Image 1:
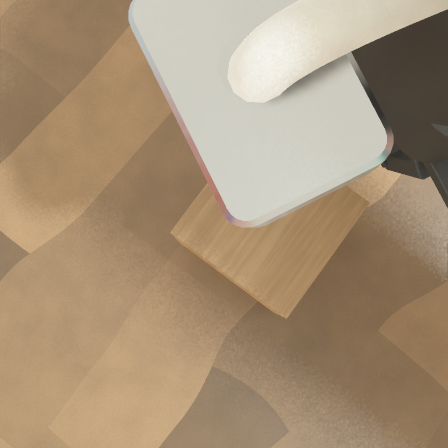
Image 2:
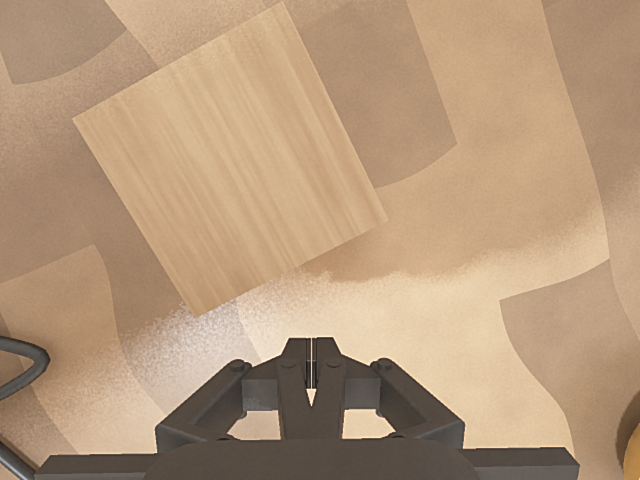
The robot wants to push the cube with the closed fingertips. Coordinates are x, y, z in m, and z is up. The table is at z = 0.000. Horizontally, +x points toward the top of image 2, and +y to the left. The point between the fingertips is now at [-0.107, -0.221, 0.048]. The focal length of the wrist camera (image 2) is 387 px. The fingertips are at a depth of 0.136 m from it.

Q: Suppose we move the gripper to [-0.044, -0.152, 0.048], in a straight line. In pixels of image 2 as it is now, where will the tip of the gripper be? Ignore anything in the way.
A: [91, 168]

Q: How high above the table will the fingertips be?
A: 0.048 m

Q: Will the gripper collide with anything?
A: Yes.
